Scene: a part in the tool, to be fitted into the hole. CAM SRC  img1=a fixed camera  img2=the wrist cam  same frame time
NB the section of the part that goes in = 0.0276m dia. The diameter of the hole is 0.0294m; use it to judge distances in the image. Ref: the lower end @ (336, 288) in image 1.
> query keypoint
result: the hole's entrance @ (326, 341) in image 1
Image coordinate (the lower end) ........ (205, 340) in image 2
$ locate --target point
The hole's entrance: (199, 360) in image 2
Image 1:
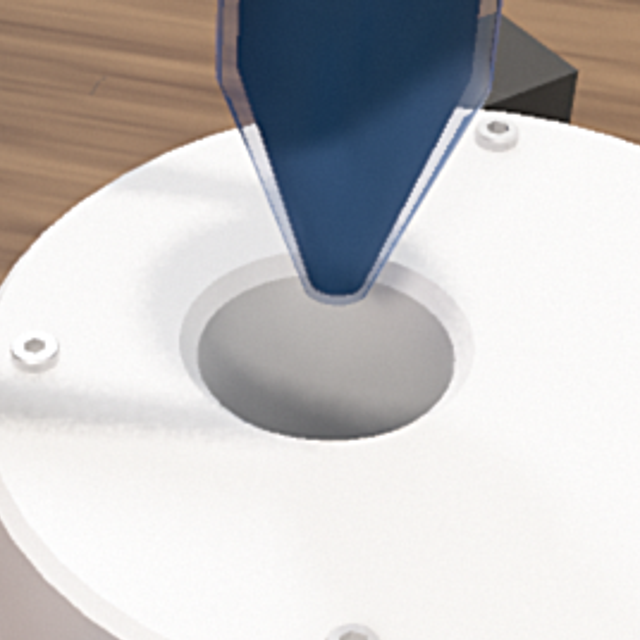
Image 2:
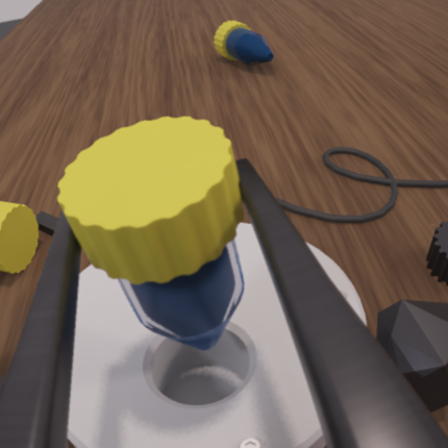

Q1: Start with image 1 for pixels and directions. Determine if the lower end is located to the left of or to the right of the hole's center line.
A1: right

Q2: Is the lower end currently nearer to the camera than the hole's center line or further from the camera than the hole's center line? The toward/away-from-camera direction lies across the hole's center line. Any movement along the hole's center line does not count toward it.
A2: nearer

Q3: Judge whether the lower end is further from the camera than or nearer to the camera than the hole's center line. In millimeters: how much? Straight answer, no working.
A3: nearer, 2.5 mm

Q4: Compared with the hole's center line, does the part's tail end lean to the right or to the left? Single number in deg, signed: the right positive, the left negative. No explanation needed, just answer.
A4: 1

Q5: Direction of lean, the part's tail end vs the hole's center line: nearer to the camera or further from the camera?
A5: further

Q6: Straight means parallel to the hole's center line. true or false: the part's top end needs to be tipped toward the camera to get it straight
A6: true
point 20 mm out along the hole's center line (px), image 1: (336, 193)
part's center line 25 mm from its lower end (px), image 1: (353, 70)
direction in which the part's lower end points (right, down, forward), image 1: [-0.01, 0.73, 0.68]
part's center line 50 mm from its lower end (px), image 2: (161, 219)
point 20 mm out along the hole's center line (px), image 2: (194, 324)
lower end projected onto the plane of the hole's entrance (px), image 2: (207, 356)
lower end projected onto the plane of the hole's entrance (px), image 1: (331, 355)
